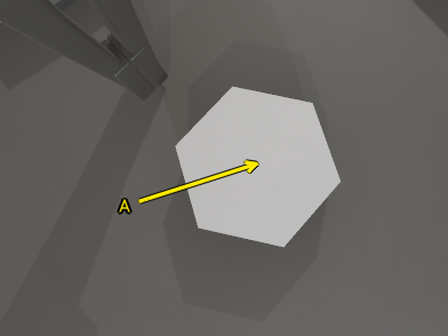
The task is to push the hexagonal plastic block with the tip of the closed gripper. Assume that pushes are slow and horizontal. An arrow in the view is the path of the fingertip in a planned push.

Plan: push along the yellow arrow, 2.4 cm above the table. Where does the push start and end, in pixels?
From [140, 201] to [256, 163]

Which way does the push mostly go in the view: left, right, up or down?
right

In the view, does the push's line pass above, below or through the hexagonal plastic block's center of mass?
Through it

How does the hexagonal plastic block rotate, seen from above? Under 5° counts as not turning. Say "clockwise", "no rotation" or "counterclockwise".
no rotation
